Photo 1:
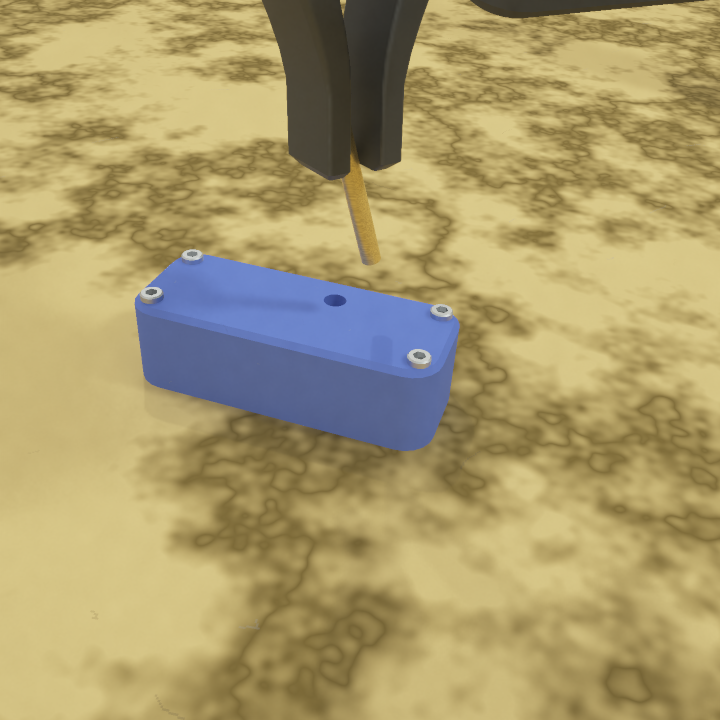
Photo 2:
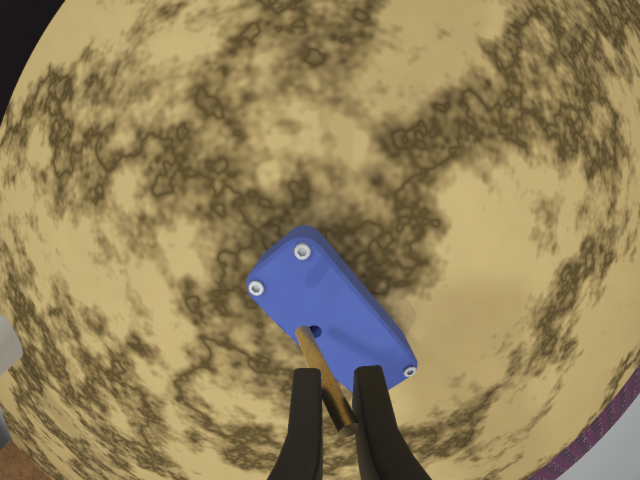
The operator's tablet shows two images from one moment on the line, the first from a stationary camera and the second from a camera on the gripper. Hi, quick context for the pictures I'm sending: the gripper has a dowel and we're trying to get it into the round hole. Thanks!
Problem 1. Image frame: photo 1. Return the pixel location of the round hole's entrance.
(335, 300)
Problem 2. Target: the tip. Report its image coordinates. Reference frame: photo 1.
(371, 259)
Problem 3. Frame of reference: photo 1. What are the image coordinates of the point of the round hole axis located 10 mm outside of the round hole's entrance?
(336, 266)
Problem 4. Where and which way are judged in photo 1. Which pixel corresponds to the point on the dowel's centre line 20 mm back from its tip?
(354, 189)
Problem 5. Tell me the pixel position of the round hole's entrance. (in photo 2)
(314, 331)
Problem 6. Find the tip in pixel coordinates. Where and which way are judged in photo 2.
(302, 332)
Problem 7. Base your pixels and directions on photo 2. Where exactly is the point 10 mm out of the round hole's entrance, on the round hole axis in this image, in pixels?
(313, 346)
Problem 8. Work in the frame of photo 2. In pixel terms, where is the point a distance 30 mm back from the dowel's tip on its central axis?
(334, 400)
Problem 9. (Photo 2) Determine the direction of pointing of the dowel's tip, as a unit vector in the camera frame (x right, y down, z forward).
[-0.29, -0.22, 0.93]
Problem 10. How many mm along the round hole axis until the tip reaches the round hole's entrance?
17 mm
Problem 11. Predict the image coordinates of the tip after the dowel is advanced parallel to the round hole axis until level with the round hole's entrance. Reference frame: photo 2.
(305, 307)
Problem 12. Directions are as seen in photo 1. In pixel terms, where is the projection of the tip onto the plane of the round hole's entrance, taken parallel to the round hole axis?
(367, 317)
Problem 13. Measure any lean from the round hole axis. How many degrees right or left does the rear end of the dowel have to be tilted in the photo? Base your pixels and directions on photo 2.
16° left.
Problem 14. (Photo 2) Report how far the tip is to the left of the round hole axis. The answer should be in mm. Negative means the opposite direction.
4
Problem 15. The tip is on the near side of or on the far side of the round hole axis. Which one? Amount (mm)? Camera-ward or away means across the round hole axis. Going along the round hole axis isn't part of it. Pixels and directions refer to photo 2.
Near side, 10 mm
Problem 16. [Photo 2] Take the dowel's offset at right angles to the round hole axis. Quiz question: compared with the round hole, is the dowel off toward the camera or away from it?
Toward it
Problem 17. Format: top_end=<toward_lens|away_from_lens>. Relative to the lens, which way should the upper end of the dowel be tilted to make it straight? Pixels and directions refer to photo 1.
top_end=away_from_lens
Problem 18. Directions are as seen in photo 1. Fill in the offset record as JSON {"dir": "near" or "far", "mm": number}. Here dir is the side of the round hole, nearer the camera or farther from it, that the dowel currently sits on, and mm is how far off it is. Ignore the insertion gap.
{"dir": "near", "mm": 7}
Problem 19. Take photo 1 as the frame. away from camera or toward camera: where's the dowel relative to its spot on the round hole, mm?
toward camera, 7 mm
